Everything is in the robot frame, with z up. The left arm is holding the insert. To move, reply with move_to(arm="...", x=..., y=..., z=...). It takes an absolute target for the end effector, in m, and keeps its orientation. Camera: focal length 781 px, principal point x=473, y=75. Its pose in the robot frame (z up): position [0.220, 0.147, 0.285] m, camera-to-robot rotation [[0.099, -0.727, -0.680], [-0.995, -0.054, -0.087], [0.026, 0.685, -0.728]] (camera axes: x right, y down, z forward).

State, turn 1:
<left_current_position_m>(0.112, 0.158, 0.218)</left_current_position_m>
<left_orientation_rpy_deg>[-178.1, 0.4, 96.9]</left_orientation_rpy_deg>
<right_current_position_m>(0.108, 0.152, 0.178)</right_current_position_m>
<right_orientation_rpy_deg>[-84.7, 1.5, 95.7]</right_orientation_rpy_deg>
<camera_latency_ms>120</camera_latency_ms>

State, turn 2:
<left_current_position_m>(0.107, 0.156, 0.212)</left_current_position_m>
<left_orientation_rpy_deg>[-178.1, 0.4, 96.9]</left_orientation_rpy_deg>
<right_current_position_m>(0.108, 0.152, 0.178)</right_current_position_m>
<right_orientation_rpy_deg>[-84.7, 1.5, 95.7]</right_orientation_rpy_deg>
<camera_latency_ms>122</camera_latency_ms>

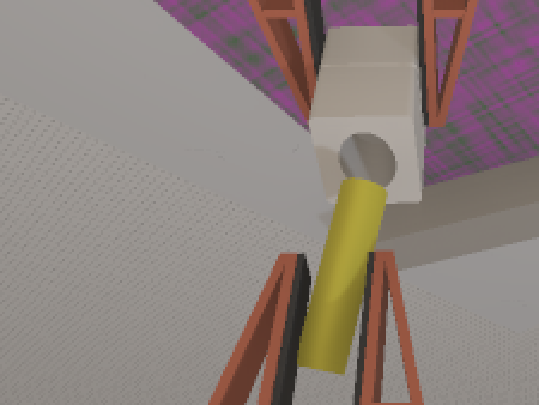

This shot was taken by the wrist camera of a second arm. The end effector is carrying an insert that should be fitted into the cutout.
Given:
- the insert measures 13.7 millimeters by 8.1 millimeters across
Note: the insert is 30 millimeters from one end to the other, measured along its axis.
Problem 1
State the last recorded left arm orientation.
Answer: [-178.1, 0.4, 96.9]

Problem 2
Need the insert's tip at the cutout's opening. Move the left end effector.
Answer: move_to(arm="left", x=0.107, y=0.156, z=0.206)

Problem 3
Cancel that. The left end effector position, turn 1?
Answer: (0.112, 0.158, 0.218)
